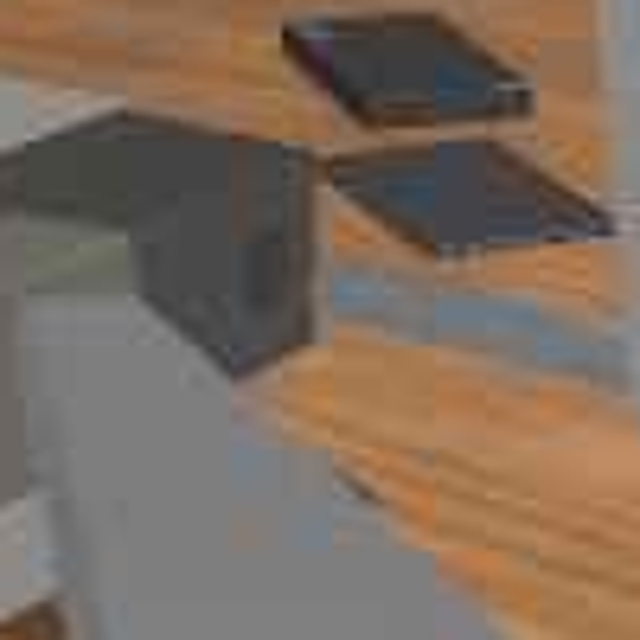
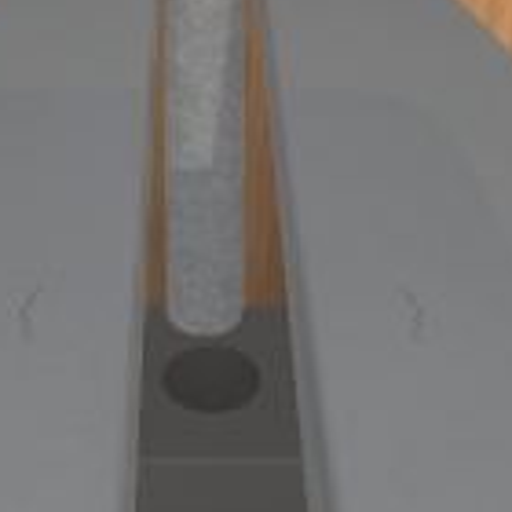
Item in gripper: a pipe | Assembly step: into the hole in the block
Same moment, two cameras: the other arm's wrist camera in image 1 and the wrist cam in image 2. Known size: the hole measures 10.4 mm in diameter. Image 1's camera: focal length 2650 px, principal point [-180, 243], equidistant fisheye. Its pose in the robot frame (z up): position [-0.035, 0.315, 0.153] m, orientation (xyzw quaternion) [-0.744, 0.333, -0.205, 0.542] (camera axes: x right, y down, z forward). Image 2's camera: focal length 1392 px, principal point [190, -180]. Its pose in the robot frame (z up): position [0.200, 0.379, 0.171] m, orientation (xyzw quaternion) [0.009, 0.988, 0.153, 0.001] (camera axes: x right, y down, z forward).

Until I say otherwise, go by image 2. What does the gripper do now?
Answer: It's lined up and straight, so guide it straight in.
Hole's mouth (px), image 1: [267, 269]
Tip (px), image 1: [331, 283]
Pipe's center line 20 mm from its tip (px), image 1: [481, 320]
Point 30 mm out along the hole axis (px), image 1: [490, 325]
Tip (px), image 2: [204, 310]
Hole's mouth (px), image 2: [211, 378]
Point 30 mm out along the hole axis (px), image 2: [212, 125]
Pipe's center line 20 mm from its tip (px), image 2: [204, 140]
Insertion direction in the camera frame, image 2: [0.00, 0.95, 0.30]
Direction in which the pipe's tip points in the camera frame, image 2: [0.00, 0.95, 0.30]
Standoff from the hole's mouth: 8 mm
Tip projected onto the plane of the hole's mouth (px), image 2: [204, 377]
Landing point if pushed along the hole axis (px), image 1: [271, 268]
